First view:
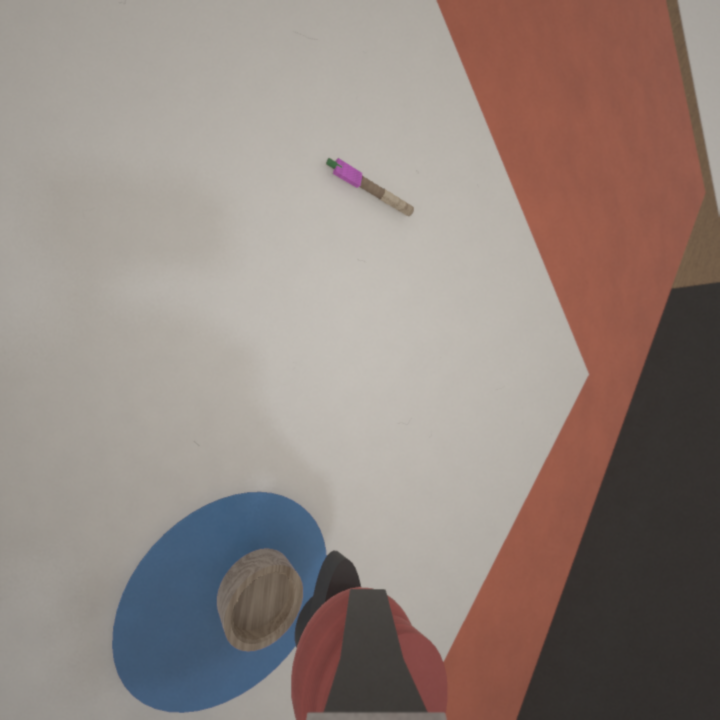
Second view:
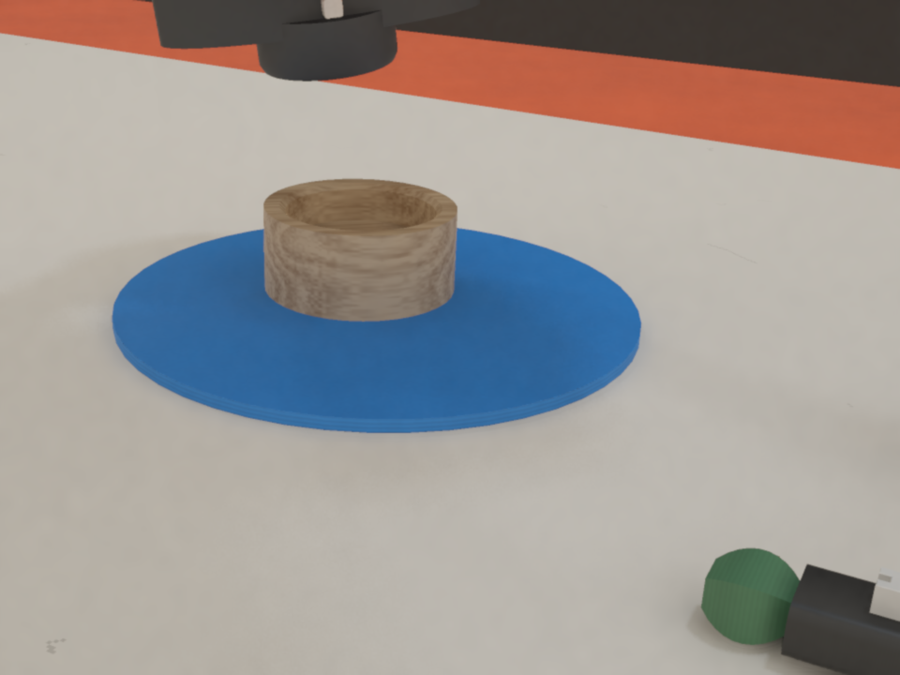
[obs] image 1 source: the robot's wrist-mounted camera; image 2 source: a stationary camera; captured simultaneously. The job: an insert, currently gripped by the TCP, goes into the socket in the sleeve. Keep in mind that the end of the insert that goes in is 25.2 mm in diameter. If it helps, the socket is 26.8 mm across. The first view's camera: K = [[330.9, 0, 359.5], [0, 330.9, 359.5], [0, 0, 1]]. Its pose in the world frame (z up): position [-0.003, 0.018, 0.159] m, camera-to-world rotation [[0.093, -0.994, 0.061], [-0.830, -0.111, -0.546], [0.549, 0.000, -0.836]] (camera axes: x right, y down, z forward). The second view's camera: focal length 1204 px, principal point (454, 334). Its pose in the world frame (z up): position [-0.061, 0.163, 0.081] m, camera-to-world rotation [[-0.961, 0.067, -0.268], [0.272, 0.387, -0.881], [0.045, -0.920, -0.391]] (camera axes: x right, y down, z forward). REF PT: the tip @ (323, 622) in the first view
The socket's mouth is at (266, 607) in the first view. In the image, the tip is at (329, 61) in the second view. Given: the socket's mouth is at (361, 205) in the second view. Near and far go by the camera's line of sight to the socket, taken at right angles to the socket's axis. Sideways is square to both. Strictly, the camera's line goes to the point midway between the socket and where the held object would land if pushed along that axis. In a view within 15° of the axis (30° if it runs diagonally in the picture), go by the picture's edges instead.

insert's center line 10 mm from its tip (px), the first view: (334, 636)
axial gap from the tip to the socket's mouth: 22 mm
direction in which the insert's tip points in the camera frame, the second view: [0.07, 0.88, 0.47]
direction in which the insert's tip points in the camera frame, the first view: [-0.51, 0.14, 0.85]
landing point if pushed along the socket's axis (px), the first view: (301, 590)
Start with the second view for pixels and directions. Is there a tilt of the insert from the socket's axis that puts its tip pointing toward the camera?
no
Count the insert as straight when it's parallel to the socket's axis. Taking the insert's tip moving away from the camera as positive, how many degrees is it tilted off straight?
5°
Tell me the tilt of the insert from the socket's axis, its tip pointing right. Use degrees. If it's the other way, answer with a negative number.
7
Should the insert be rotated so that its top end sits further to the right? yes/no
yes
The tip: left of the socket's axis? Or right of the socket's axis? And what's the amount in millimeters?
6 mm left
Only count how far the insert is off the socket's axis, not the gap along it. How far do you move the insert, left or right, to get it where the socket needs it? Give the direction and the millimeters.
6 mm right
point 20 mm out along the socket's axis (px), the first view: (282, 639)
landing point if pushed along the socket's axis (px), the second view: (328, 181)
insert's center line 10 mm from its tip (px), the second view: (322, 6)
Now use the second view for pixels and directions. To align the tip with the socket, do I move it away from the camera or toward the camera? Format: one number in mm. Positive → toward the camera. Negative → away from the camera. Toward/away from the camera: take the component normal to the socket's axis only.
15
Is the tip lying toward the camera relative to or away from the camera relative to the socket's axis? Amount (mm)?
15 mm away
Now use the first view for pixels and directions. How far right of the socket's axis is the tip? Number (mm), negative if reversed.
15
